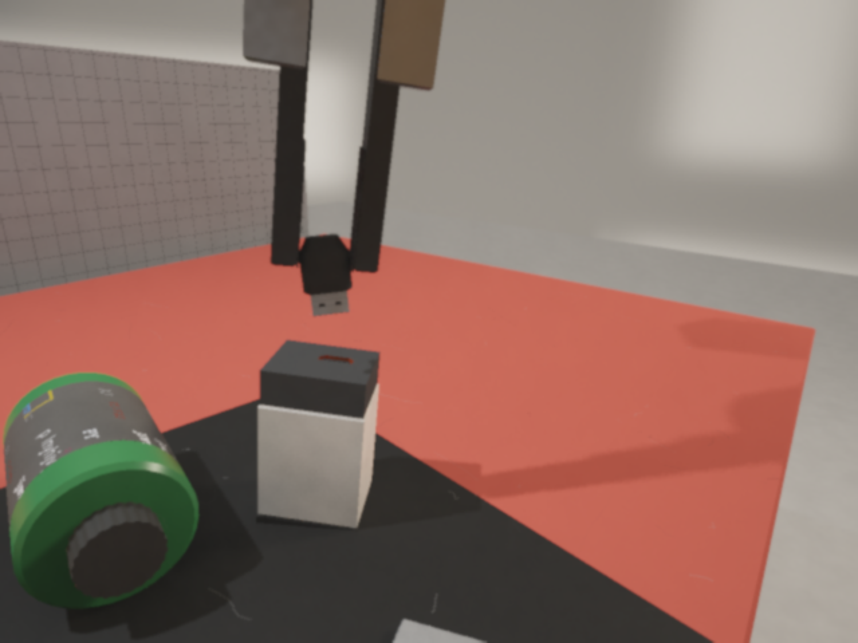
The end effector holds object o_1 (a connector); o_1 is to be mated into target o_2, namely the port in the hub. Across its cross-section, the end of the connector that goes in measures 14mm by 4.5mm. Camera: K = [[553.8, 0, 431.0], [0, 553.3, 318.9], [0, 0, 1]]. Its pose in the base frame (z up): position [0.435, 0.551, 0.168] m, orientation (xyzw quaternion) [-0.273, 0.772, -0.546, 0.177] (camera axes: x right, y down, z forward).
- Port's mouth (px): (336, 359)
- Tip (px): (331, 313)
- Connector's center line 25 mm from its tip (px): (323, 249)
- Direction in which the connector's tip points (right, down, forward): [0.06, 0.94, 0.34]
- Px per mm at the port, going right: 2.4
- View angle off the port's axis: 64.9 degrees
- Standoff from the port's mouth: 25.5 mm
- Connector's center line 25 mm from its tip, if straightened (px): (334, 249)
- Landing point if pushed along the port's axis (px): (328, 372)
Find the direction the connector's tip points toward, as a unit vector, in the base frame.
[-0.07, -0.05, -1.00]
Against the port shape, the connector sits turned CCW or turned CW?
CCW
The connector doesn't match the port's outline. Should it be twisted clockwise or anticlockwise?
clockwise
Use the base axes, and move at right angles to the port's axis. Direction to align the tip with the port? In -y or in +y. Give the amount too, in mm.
-y, 11.1 mm
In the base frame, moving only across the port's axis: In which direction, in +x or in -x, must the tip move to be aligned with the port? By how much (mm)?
+x, 7.3 mm
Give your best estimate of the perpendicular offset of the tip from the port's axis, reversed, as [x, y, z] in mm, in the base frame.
[7.3, -11.1, 0.0]
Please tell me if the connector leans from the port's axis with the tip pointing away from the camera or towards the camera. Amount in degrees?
Towards, 2.0 degrees
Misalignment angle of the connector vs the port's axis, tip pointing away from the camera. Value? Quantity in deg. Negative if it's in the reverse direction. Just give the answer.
-2.0
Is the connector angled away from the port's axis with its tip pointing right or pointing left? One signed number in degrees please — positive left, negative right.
-9.1
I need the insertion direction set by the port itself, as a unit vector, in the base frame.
[0.07, 0.04, -1.00]
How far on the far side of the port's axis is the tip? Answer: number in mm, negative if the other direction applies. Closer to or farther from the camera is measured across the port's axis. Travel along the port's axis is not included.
-12.9
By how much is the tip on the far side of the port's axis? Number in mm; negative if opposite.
-12.9
